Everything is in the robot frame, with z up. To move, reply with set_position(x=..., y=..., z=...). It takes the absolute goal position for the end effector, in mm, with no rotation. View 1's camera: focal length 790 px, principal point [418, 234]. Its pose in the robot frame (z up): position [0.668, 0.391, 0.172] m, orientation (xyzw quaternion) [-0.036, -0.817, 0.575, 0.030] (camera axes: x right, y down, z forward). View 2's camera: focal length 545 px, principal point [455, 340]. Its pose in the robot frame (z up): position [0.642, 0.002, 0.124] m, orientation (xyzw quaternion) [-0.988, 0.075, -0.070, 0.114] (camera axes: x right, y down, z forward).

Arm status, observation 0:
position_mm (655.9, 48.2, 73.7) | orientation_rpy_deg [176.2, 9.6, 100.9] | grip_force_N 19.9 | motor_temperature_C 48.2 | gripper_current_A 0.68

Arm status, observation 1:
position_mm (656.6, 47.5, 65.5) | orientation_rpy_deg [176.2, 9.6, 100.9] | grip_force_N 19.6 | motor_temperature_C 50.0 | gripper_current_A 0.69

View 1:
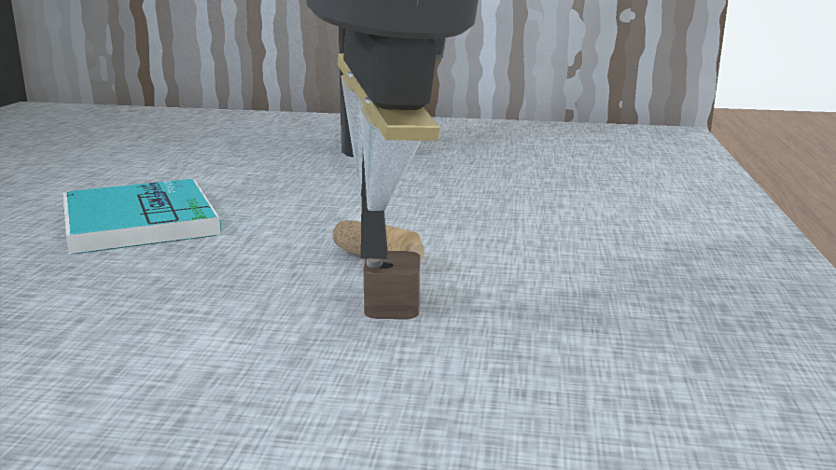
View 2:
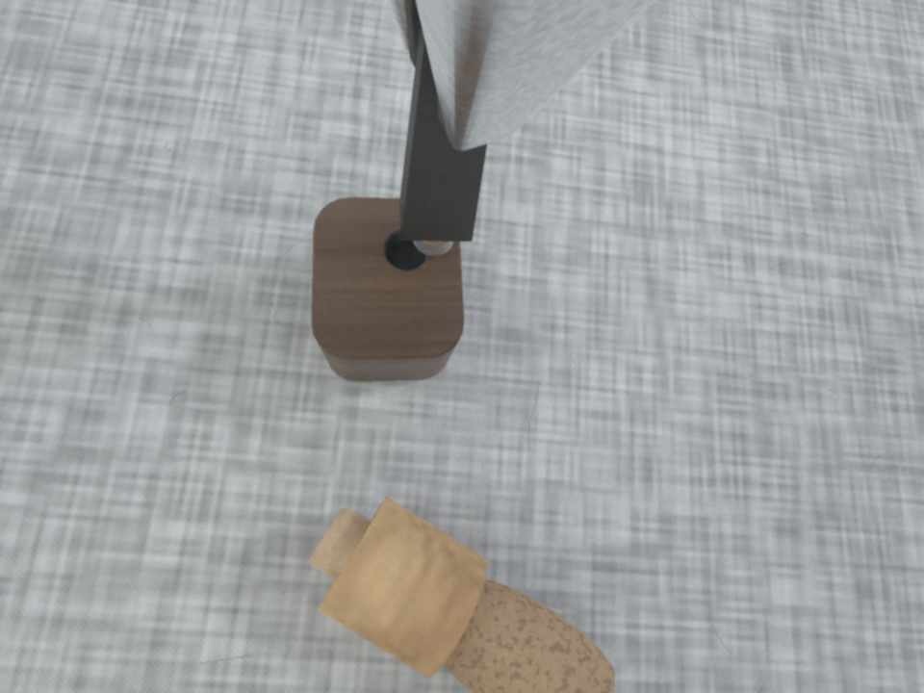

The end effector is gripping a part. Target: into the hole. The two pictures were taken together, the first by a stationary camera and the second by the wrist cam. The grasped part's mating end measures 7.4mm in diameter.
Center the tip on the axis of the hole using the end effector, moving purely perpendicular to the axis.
set_position(x=651.7, y=46.5, z=65.5)
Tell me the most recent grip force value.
19.6 N
